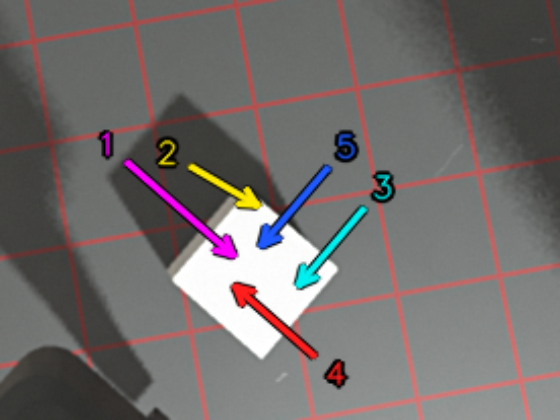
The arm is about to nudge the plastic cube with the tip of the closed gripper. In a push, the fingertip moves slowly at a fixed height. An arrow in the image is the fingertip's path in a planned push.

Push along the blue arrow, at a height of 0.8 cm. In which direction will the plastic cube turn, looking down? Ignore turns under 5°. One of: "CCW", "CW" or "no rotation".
no rotation
